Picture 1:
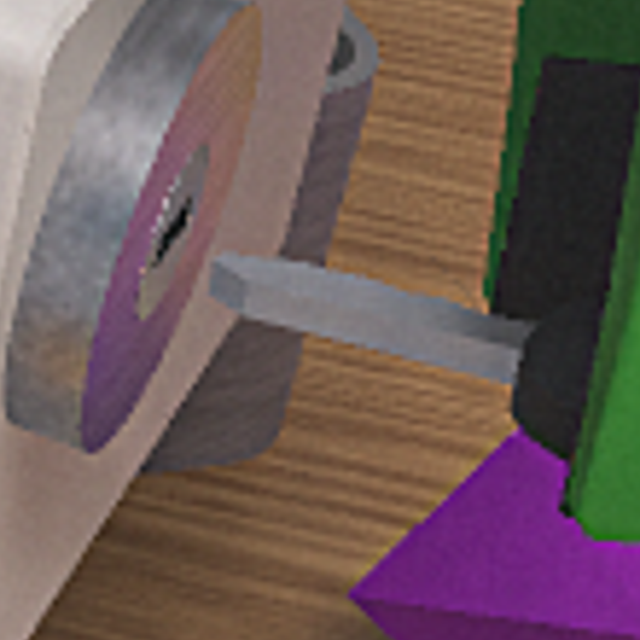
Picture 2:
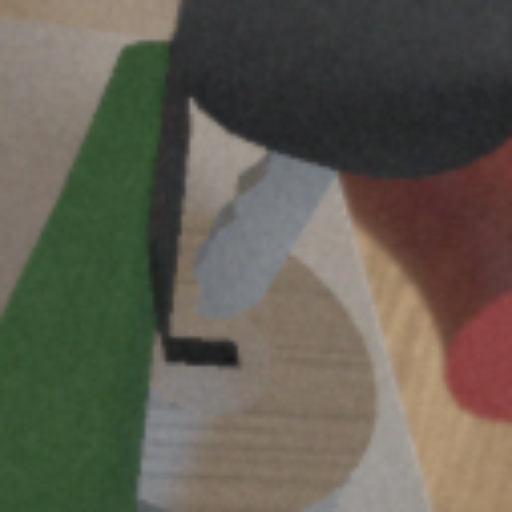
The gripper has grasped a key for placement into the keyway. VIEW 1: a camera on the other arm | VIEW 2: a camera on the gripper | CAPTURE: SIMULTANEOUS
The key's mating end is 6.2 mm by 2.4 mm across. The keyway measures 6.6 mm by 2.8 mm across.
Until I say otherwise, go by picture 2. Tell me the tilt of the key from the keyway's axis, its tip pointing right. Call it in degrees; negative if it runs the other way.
-3
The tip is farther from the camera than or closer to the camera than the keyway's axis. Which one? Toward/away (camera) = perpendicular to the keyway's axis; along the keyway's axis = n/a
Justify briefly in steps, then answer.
Picture 2: tip at (210, 304), keyway at (200, 352)
Picture 1: tip at (214, 273), keyway at (173, 230)
Let g be the gap along the axis, d the offset away from picture 2's camera, and s the offset to the right in picture 2
s ≈ -1.0 mm
In picture 2 it looks 3.6 mm out along the axis: 0.7 g + 0.72 d = 3.6
In picture 1 it looks 1.7 mm across the axis (down is positive): 1.0 d + 0.08 s = 1.7
Solving: g = 3.3 mm, d = 1.8 mm
=> Farther
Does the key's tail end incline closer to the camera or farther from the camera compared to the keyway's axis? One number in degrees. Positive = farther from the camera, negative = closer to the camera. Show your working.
If it were straight, the key would be seen about 46° from end-on
It's seen about 40° from end-on
Its tail end leans 46 - 40 = 6° closer to the camera, so its tip points farther from the camera
=> -6
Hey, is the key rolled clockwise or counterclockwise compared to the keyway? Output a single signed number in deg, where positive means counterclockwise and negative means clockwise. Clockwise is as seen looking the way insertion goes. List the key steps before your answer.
Across its tip, its midline runs from (199, 301) to (220, 307)
Matched to the keyway, that would run from (199, 303) to (220, 305)
So it's rolled about 13° clockwise
=> -13
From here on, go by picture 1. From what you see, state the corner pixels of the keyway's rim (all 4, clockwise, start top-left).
(194, 189), (185, 224), (152, 272), (160, 237)
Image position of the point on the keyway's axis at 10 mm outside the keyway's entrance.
(319, 282)
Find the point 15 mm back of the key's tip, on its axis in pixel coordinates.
(440, 330)
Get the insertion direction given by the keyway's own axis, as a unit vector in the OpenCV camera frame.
[-0.88, -0.34, 0.32]
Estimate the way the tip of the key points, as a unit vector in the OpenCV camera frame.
[-0.88, -0.26, 0.39]
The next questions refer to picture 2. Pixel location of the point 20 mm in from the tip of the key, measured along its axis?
(300, 149)
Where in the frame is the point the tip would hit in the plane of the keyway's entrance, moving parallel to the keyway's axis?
(197, 331)
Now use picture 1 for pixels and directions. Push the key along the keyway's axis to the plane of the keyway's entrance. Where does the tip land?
(167, 256)
